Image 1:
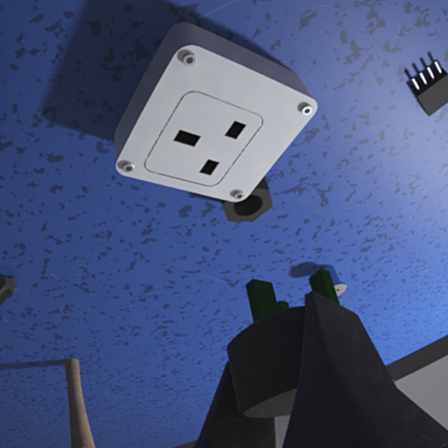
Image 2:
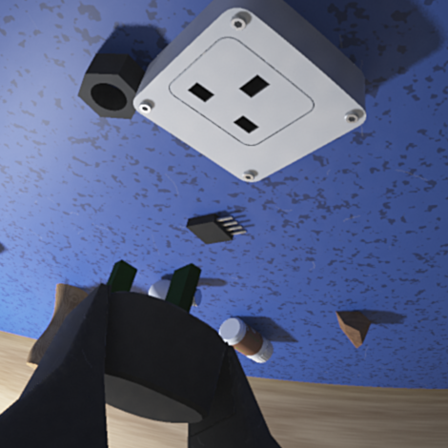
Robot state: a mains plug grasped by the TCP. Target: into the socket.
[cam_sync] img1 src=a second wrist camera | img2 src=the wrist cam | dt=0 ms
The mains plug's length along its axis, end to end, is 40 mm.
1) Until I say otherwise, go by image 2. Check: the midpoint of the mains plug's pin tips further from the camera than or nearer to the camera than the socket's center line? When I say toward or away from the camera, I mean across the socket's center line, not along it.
further
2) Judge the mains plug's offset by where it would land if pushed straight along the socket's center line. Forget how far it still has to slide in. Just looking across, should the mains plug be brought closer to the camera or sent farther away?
closer
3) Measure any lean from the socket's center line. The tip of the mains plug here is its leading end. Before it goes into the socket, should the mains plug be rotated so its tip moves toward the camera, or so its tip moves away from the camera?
It should be rotated so its tip moves toward the camera.
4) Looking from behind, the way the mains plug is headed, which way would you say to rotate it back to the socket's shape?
Counterclockwise.
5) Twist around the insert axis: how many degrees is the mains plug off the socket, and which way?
2°, clockwise
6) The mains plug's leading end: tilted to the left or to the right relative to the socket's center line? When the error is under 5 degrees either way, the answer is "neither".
neither
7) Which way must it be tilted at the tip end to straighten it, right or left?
left
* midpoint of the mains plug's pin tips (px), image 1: [276, 285]
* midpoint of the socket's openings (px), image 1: [202, 143]
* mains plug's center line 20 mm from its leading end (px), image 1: [290, 340]
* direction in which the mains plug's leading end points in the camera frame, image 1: [-0.24, -0.76, 0.60]
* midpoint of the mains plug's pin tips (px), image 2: [172, 275]
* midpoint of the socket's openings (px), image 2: [240, 96]
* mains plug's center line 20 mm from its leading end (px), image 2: [153, 334]
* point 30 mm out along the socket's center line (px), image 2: [225, 160]
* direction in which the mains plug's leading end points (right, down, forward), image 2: [0.28, -0.73, 0.63]
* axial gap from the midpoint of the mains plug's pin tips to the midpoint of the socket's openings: 0.0678 m
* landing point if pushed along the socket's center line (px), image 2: [217, 112]
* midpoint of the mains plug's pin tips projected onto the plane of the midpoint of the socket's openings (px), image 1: [228, 152]
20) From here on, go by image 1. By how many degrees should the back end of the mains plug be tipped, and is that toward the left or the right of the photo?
6°, toward the right.
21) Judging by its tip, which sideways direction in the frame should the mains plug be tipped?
Left
